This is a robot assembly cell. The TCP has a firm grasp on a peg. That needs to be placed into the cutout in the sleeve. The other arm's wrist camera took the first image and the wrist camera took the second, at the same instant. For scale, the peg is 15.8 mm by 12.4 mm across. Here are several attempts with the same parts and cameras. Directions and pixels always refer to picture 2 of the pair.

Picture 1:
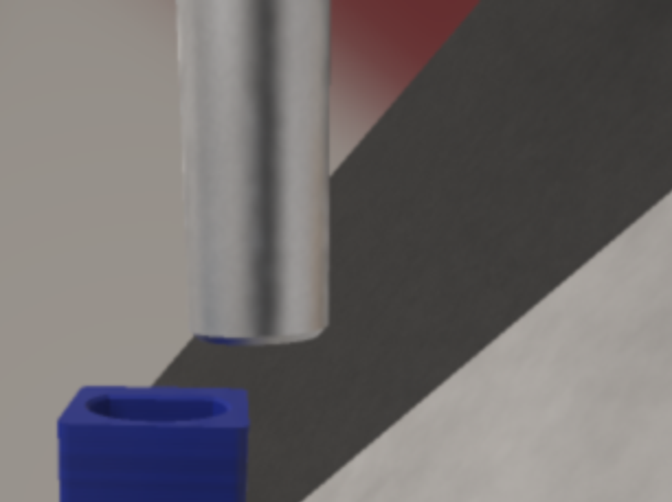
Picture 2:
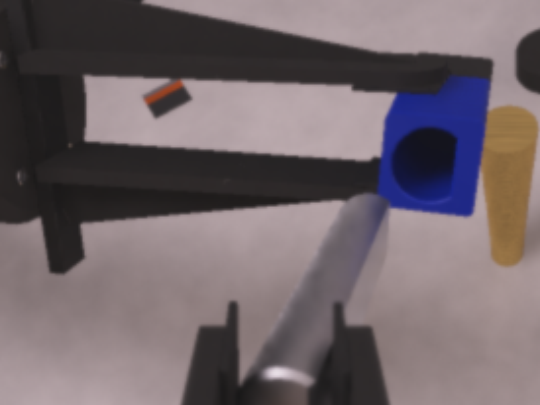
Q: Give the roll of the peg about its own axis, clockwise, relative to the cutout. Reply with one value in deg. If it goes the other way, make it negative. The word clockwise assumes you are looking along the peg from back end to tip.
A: -2
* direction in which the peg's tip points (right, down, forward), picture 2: [0.21, -0.39, 0.89]
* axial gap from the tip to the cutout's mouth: 10.9 mm

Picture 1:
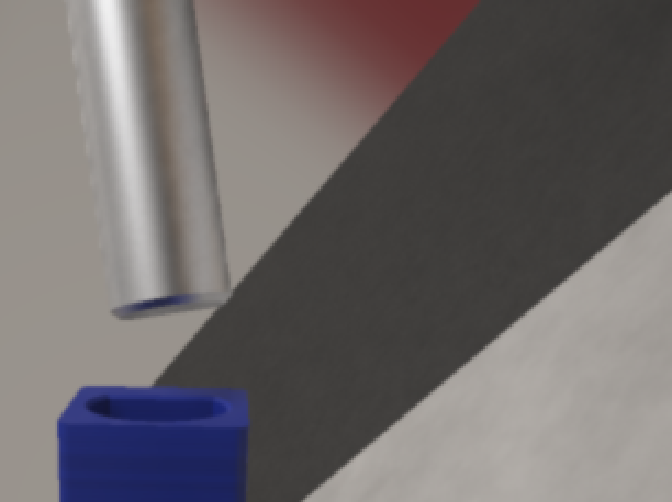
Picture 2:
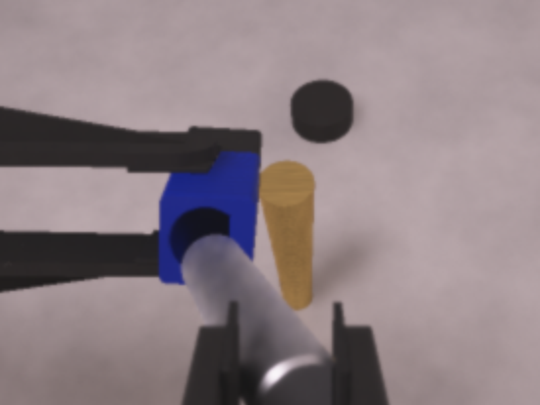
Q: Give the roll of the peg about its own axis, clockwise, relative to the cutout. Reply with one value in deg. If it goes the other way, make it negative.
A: -3
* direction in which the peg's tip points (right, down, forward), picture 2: [-0.24, -0.27, 0.93]
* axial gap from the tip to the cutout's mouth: 11.6 mm

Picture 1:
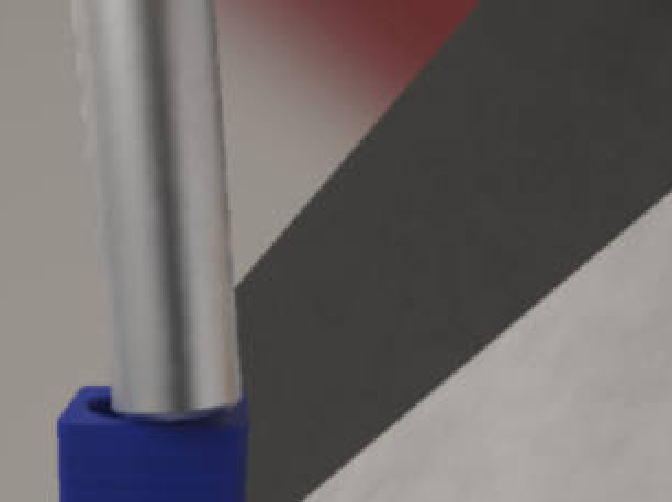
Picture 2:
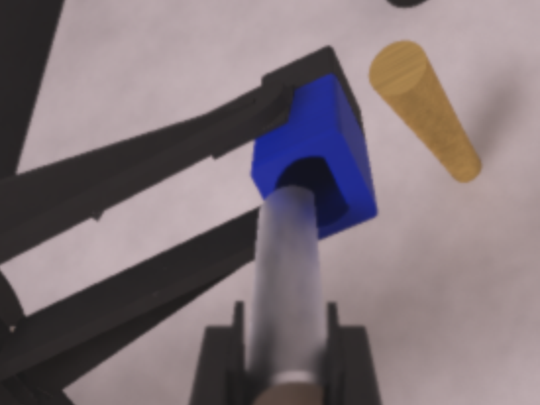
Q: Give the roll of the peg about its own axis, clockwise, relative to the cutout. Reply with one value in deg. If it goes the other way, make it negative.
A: 28
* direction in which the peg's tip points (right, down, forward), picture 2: [-0.01, -0.42, 0.91]
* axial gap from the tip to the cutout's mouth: 1.0 mm

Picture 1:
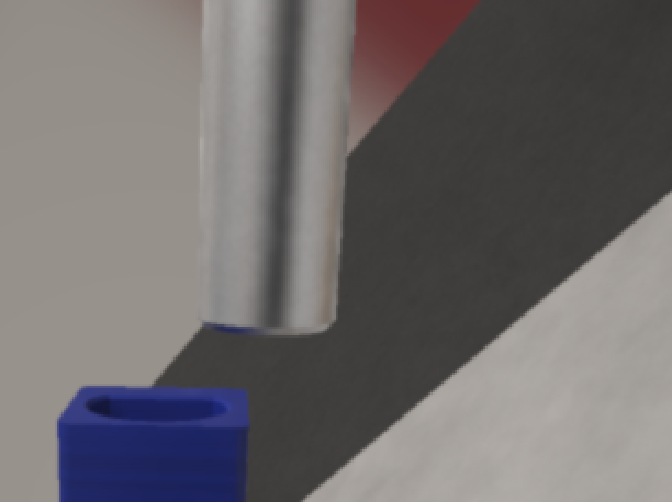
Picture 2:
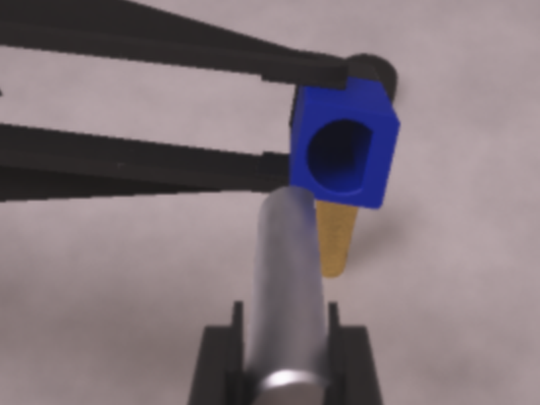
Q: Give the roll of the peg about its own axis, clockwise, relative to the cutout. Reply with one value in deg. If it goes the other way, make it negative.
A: -4
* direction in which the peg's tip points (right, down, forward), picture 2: [-0.01, -0.42, 0.91]
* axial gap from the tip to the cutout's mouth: 11.7 mm
